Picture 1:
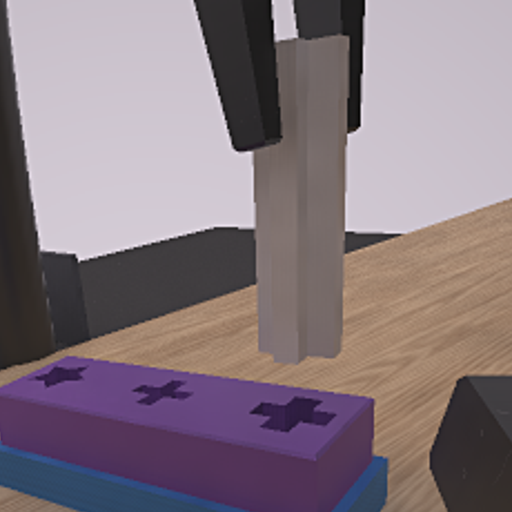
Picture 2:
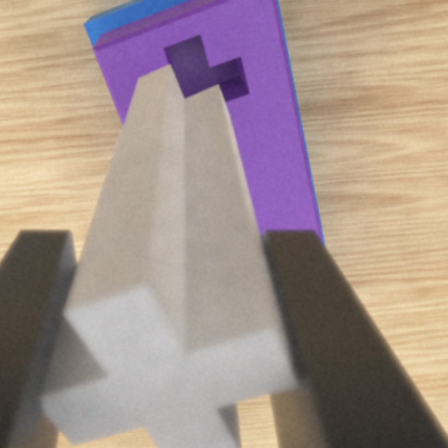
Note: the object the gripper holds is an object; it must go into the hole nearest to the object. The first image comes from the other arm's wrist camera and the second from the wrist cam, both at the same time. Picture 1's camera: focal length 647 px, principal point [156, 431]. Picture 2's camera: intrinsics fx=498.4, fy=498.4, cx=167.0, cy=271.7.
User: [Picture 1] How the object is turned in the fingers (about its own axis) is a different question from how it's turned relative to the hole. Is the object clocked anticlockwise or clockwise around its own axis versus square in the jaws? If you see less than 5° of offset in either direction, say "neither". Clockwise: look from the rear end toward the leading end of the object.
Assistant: anticlockwise

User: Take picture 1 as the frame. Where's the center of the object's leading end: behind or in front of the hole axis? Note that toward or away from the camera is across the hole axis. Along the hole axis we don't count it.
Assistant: behind

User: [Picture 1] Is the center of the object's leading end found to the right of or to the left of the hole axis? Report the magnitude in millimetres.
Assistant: right, 2.9 mm

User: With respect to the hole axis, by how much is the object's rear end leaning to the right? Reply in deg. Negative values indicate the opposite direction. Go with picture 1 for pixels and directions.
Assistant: 1

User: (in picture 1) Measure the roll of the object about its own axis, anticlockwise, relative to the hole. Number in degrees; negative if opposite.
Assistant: 5

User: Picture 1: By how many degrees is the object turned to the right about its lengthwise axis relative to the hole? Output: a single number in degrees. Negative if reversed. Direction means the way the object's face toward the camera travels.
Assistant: 5

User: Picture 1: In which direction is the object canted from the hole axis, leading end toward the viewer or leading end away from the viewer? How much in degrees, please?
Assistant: toward, 1°
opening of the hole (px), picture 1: [292, 413]
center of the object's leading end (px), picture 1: [299, 351]
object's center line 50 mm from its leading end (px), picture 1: [299, 191]
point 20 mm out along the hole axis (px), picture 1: [290, 357]
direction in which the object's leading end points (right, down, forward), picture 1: [0.09, 0.91, 0.40]
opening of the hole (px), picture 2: [197, 92]
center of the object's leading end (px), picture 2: [175, 121]
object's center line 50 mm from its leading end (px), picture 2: [171, 215]
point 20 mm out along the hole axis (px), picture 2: [201, 113]
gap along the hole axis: 19.7 mm
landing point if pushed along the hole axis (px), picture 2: [174, 99]
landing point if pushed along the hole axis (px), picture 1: [300, 406]

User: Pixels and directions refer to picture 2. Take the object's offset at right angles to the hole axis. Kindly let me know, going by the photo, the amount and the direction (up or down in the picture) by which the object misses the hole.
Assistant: Down, 2.0 mm
